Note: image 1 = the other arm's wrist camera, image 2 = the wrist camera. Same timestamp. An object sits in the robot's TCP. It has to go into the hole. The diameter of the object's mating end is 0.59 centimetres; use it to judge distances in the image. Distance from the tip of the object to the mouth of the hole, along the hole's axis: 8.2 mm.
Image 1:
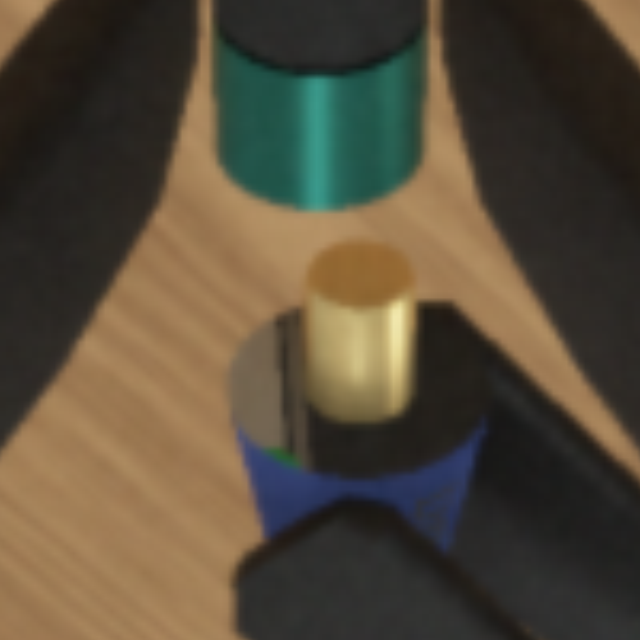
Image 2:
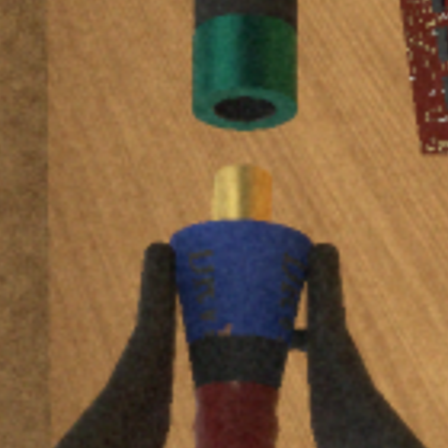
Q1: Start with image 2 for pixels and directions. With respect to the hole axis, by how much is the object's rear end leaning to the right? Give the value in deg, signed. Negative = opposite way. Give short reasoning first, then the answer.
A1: Tip at [243, 175]
20 mm back along its center line: [237, 368]
If it were straight, that would be at [241, 368]
The difference has a component of 4.2 px to the left
At about 10.37 px/mm, that's 4.2 / 10.37 = 0.4 mm
Its rear end leans asin(0.4 / 20) = 1° that way, so its tip points to the right
Final answer: -1
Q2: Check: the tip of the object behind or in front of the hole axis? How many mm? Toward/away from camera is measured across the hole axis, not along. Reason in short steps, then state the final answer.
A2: Image 2: tip at [243, 175], hole at [244, 109]
Image 1: tip at [360, 274], hole at [320, 141]
Let g be the gap along the axis, d the offset away from image 2's camera, and s the offset to the right in image 2
s ≈ -0.1 mm
In image 2 it looks 6.6 mm out along the axis: 0.92 g + 0.4 d = 6.6
In image 1 it looks 2.1 mm across the axis (right is positive): -0.98 d + 0.22 s = 2.1
Solving: g = 8.1 mm, d = -2.2 mm
Final answer: 2.2 mm in front
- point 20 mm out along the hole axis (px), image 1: [320, 438]
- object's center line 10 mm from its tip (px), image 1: [358, 423]
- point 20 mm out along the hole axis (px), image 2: [243, 294]
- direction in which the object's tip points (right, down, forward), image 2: [0.02, -0.88, 0.47]
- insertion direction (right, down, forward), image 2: [0.00, -0.88, 0.47]
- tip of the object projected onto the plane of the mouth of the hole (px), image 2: [243, 100]
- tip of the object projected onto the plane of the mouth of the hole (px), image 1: [361, 149]
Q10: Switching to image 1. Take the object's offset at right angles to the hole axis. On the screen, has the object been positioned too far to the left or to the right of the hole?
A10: It has been positioned too far to the right.
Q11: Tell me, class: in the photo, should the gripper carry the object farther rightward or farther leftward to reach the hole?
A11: It should carry it farther leftward.
